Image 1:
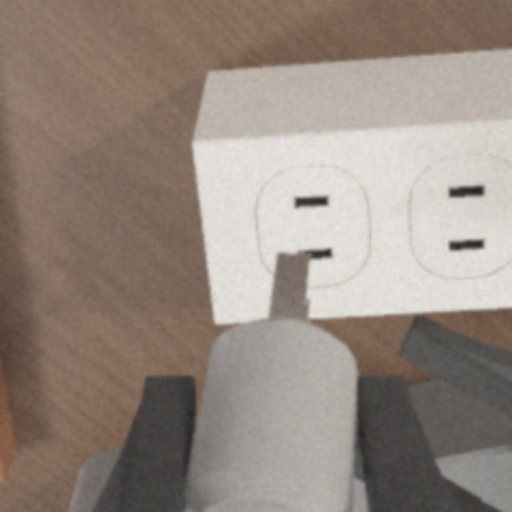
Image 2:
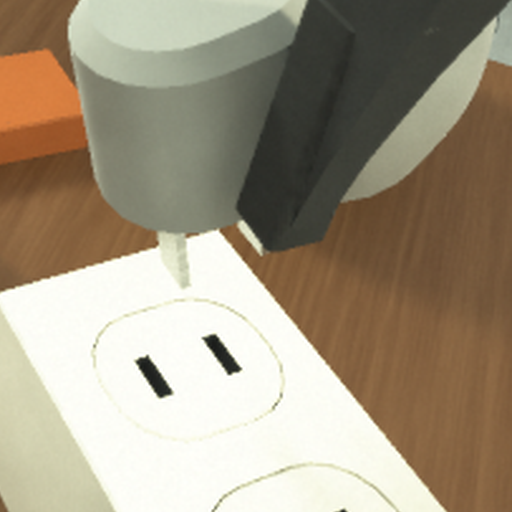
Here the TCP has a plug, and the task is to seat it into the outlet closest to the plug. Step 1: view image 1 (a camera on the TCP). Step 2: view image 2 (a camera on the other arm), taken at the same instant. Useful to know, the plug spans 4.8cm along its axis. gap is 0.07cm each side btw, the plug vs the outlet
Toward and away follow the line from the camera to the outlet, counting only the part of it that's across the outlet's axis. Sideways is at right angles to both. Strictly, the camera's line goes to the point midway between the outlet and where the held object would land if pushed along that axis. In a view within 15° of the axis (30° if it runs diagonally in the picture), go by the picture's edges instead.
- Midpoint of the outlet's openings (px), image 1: [313, 228]
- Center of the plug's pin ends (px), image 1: [294, 276]
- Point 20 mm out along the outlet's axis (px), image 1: [317, 283]
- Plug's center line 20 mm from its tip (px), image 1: [283, 370]
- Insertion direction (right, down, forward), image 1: [0.03, -0.34, 0.94]
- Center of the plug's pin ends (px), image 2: [215, 258]
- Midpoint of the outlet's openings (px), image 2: [188, 365]
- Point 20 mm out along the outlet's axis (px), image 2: [222, 283]
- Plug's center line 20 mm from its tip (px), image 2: [206, 161]
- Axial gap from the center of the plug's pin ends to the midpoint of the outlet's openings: 20 mm
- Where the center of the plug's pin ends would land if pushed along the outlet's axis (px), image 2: [182, 340]
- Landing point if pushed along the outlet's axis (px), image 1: [292, 222]
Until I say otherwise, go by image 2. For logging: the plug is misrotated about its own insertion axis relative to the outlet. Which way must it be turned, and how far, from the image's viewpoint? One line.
counterclockwise 4 degrees
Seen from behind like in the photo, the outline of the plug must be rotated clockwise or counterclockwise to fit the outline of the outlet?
counterclockwise
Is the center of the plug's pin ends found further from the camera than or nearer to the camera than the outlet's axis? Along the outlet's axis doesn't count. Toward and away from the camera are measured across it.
Further
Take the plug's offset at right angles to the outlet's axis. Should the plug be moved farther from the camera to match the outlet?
No
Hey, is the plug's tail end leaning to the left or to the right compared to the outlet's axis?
Left
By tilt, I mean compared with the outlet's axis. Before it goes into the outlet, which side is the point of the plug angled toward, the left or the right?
It's angled toward the right.
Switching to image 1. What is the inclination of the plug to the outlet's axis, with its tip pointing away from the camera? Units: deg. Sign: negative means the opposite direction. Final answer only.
-17
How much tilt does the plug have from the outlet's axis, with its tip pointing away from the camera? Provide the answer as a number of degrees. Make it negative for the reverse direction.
-17
